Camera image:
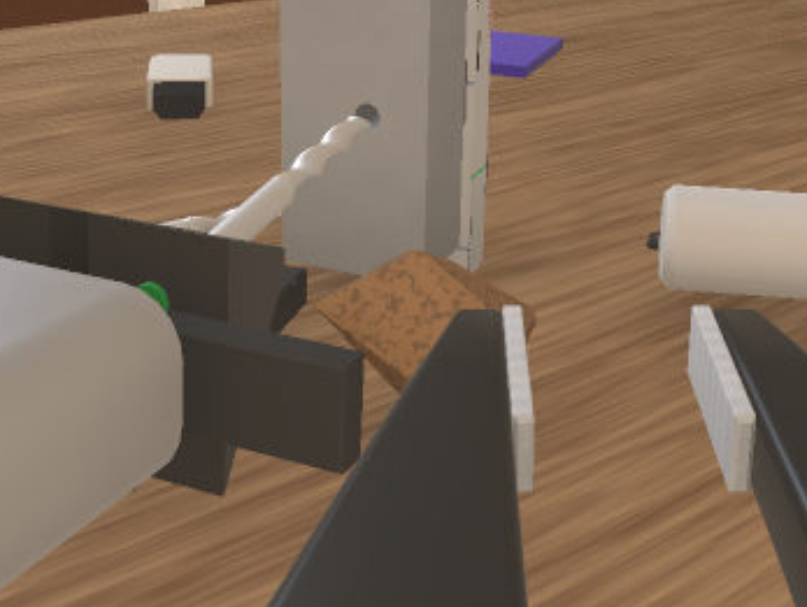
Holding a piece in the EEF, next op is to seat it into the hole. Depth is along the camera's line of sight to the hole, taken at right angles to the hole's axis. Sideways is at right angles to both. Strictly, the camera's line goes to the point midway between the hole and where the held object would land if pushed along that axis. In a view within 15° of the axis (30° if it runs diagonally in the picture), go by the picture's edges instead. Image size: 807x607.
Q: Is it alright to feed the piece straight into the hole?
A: No. Tilt the piece's back end 5.3° up in the image and 2.2° farther from the camera, pivoting on its leading end. Shift the piece 5 mm farther from the camera. Then push it straight in.
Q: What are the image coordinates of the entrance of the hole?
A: (367, 117)
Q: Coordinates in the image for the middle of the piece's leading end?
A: (359, 122)
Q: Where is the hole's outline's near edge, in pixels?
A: (377, 110)
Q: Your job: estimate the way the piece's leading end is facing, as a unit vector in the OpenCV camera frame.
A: [0.30, -0.29, 0.91]
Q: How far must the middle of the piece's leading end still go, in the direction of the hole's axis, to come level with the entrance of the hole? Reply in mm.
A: 13 mm
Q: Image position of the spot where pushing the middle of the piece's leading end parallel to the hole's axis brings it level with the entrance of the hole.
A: (384, 107)
